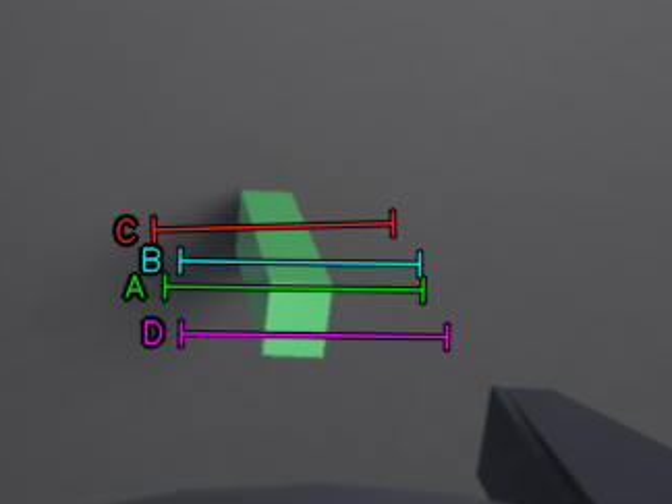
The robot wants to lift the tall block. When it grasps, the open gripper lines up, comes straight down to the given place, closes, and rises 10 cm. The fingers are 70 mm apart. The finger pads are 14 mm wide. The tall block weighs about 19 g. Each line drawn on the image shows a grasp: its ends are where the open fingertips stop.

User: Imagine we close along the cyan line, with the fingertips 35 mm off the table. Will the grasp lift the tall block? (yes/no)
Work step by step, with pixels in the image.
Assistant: Open fingertips: [180, 261] and [419, 264]
Way in: clear.
The fingers overlap it by 25 mm from their tips.
Width at the pads: 17 mm
Once gripped, the pads press on it head-on.
Weight: about 19 g
Center of mass: [278, 265], 4 mm horizontally from the middle of where it's gripped
The pads can hold that.
Answer: yes
